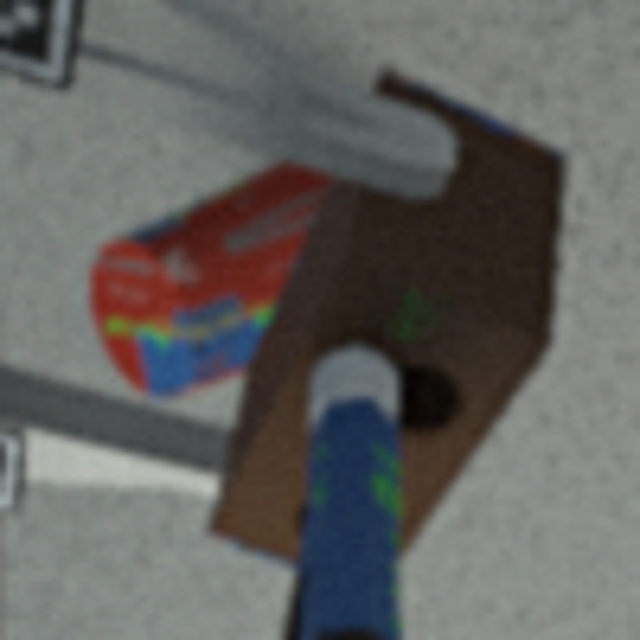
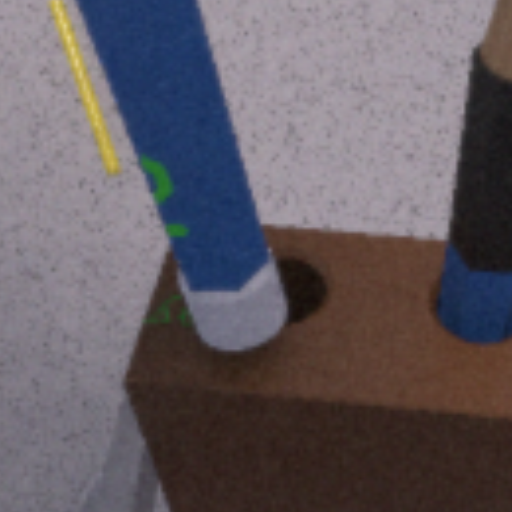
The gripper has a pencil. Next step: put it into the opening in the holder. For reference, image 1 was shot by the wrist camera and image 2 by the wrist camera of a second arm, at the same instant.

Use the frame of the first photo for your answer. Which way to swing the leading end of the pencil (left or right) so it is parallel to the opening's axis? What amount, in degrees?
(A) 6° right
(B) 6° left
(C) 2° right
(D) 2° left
A
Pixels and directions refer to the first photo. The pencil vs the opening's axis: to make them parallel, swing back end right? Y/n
No
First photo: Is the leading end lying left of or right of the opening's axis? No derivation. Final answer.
Left
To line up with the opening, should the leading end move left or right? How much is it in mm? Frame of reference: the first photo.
7.7 mm right
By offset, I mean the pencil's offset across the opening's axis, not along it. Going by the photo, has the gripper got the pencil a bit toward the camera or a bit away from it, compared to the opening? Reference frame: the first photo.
A bit toward the camera, 5.0 mm.
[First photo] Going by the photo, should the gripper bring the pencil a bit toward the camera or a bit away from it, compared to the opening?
A bit away from the camera, 5.0 mm.
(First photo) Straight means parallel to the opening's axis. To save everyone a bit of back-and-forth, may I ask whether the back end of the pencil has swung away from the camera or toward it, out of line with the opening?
Toward
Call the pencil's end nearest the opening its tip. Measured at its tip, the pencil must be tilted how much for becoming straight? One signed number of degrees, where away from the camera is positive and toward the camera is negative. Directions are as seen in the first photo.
-7°
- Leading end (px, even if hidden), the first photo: (354,382)
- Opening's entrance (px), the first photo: (415,405)
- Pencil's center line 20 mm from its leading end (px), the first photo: (352,492)
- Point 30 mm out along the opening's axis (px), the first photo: (387,592)
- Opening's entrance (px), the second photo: (281,285)
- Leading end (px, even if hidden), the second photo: (244,321)
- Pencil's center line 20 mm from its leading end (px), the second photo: (196,180)
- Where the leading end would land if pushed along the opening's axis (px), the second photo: (246,340)
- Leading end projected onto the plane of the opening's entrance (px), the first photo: (357,362)
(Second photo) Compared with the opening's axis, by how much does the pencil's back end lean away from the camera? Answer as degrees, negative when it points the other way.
+6
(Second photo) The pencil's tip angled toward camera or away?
toward
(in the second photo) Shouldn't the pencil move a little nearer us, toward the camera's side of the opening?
No
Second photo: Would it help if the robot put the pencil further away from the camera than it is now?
Yes
